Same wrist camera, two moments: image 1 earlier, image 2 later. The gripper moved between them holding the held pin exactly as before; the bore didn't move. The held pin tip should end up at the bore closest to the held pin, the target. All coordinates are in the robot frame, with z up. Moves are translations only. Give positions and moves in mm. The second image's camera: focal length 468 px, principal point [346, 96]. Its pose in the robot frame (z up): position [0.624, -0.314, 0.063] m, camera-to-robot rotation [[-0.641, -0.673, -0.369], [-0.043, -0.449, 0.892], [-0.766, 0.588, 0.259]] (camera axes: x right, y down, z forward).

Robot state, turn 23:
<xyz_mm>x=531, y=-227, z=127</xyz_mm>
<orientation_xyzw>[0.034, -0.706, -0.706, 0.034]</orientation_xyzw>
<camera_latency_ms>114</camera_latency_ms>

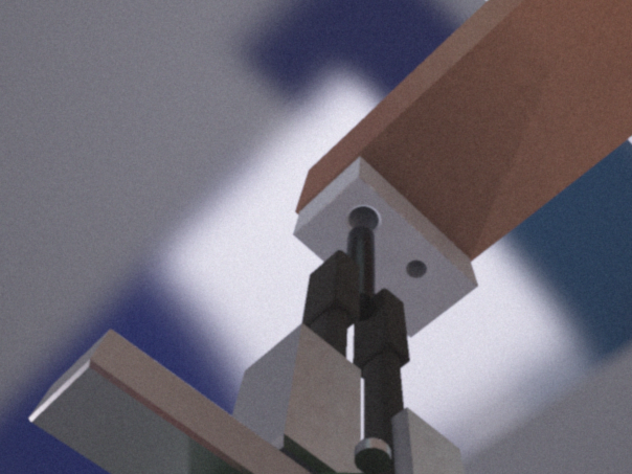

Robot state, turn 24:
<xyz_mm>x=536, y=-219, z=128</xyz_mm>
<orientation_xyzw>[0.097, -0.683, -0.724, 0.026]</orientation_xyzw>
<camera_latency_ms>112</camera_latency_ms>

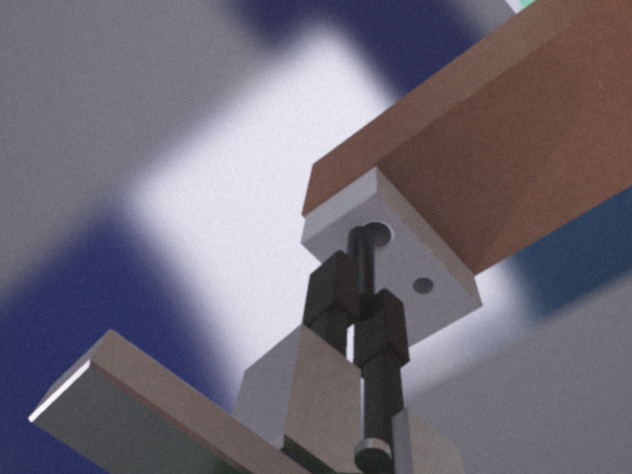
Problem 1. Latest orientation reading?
[0.097, -0.683, -0.724, 0.026]

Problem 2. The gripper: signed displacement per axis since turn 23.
x=5, y=8, z=1
